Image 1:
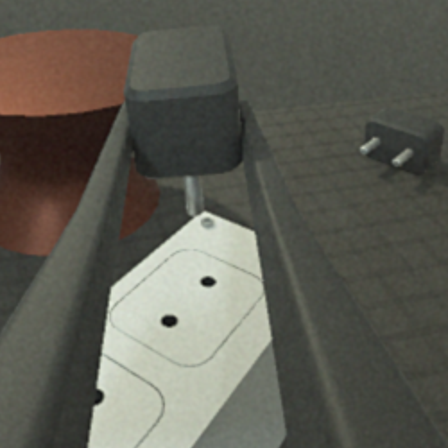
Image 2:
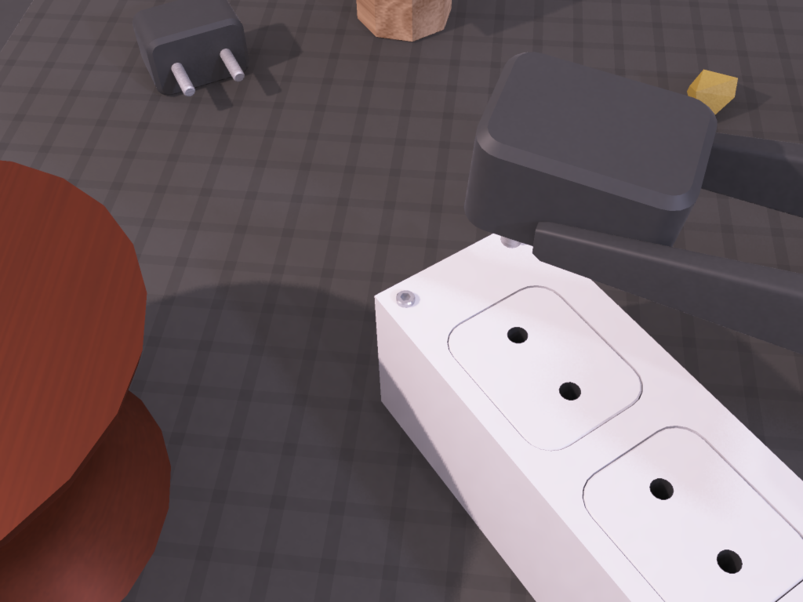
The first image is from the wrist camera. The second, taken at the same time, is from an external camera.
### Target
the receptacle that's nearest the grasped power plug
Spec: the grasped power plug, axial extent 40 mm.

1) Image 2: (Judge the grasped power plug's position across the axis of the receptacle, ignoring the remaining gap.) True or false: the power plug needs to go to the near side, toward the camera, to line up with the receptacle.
True
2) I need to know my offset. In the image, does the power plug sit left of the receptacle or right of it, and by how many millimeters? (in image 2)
Left of it, 1.4 mm
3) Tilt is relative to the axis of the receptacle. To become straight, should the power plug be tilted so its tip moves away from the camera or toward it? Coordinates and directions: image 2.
It should be tilted so its tip moves toward the camera.
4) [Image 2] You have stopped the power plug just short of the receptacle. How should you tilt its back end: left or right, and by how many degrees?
Left, 5°
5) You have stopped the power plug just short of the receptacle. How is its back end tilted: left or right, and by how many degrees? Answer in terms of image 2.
Right, 5°
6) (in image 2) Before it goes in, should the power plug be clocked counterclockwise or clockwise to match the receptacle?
clockwise
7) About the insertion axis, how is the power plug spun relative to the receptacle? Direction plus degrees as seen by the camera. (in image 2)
CCW 36°
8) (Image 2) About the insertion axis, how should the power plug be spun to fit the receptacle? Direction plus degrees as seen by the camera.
CW 36°
